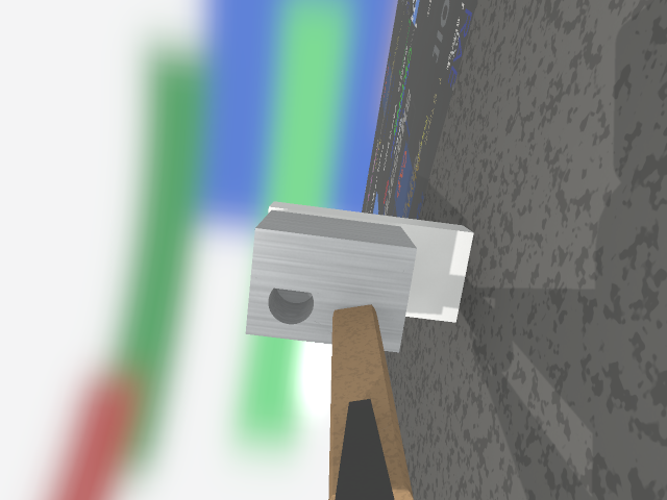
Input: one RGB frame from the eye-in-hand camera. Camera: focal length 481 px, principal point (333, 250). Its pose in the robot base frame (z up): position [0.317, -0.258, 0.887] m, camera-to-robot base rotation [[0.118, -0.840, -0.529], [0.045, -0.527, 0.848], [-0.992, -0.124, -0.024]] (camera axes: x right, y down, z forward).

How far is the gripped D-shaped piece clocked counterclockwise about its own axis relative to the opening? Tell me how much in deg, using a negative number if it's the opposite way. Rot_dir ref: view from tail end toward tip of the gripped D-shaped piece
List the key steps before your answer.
Across its tip, its midline runs from (332, 322) to (377, 315)
Matched to the opening, that would run from (332, 316) to (376, 321)
So it's rolled about 17° counterclockwise
Final answer: 17
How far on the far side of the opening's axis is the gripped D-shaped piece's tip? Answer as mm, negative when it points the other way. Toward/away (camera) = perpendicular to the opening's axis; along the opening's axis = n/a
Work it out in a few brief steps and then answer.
Tip at (354, 318), opening at (290, 302)
Gap along the axis ≈ 2.3 mm
Pushed straight in, it lands at (354, 316)
Its miss has a component of 9.1 px farther from the camera
Scale that way ≈ 2.42 px/mm
Offset = 9.1 / 2.42 = 3.8 mm
Final answer: 3.8
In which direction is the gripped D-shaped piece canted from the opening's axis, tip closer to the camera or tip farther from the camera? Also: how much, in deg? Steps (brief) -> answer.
If it were straight, the gripped D-shaped piece would be seen about 21° from end-on
It's seen about 24° from end-on
Its tail end leans 24 - 21 = 3° farther from the camera, so its tip points closer to the camera
Final answer: Closer, 3°
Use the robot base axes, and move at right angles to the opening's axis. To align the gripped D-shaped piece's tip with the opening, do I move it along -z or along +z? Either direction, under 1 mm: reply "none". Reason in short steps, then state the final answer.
Move right ≈ -25.2 mm, along [0.05, 0.02, -1.00]
Move farther from the camera ≈ -3.7 mm, along [-0.94, -0.32, -0.05]
z: -25.2 × -1.0 + -3.7 × -0.05 = 25.4 mm
Final answer: +z
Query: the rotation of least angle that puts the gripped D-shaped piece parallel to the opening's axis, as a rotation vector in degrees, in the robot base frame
[0, 0, 3]
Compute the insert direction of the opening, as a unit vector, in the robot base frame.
[-0.32, 0.95, 0.00]
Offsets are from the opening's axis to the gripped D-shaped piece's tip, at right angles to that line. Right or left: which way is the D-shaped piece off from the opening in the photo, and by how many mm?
Right, 25.2 mm
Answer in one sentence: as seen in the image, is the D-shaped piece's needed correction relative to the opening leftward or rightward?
Its needed correction is leftward.
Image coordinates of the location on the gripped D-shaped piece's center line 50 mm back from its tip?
(361, 390)
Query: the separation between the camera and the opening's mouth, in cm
18.9 cm
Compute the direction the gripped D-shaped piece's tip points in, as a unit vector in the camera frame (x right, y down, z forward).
[0.01, -0.27, 0.96]
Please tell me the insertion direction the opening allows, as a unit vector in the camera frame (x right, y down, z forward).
[0.00, -0.23, 0.97]
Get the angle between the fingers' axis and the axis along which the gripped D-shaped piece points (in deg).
3°
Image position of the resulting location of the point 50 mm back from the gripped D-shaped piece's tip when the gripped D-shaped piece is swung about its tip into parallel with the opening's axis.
(361, 382)
